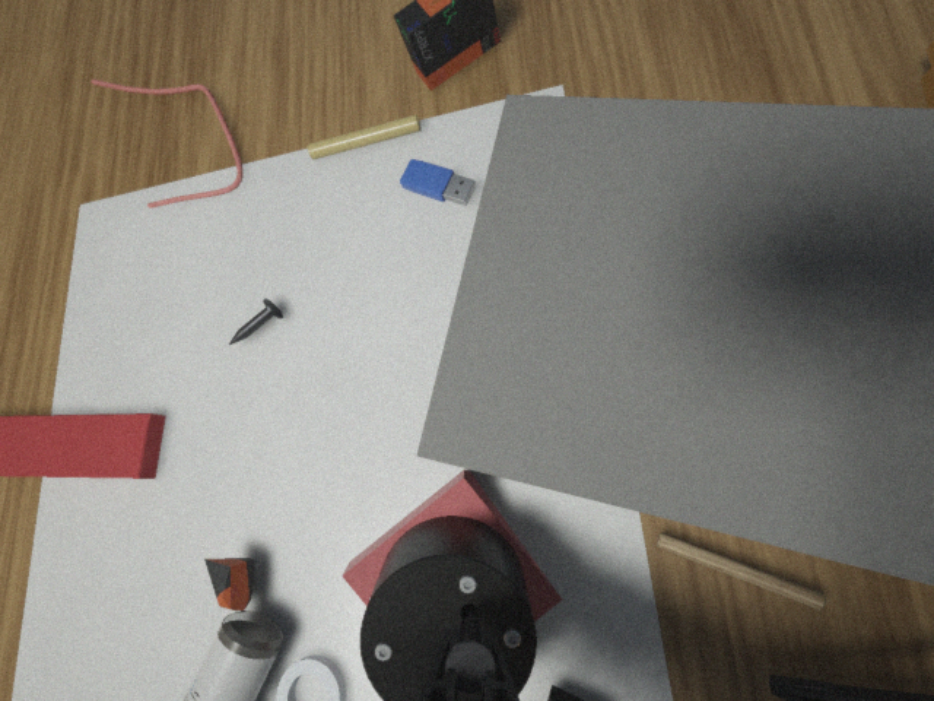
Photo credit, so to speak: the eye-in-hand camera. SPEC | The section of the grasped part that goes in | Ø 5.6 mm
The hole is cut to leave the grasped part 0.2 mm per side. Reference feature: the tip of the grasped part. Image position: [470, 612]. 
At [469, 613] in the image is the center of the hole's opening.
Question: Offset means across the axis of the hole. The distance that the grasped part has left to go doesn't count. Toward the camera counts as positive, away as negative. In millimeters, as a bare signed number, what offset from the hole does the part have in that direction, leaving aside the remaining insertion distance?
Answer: 0.7
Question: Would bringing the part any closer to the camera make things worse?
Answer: Yes
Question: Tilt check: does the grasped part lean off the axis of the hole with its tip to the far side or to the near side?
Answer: far side
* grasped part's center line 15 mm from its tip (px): [470, 639]
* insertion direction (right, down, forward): [0.01, -0.02, 1.00]
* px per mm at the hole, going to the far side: 3.2
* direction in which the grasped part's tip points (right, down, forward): [0.01, 0.05, 1.00]
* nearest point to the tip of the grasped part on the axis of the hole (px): [469, 615]
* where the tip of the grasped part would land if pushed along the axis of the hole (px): [470, 610]
